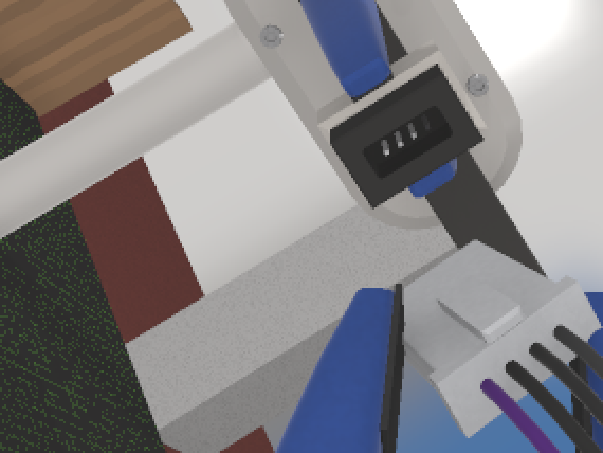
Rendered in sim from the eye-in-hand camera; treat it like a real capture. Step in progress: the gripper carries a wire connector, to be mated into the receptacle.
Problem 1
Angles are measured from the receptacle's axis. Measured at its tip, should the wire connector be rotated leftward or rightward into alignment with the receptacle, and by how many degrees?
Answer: Rightward, 14.2°
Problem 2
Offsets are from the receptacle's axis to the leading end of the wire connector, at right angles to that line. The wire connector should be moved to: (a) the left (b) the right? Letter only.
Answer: b
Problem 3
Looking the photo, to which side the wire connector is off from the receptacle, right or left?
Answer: Left
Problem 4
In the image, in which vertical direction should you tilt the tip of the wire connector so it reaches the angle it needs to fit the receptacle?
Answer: Up
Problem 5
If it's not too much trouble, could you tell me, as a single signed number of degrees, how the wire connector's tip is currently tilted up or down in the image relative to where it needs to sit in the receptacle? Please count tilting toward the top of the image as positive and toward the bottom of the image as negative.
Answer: -6.7°
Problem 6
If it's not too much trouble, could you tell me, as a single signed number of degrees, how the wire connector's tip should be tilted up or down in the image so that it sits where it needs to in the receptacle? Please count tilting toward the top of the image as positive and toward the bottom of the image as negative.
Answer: +6.7°
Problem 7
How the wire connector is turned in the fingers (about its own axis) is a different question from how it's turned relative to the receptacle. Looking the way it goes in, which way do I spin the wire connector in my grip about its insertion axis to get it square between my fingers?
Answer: Clockwise
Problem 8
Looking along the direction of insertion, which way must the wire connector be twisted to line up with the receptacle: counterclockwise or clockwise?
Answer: counterclockwise
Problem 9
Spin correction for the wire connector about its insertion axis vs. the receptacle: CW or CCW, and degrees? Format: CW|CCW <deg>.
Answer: CCW 3.2
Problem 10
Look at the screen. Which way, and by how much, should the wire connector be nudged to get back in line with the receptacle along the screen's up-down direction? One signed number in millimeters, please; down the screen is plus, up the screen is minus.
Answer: -2.3 mm
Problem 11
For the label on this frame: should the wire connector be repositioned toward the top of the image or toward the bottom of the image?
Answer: Top
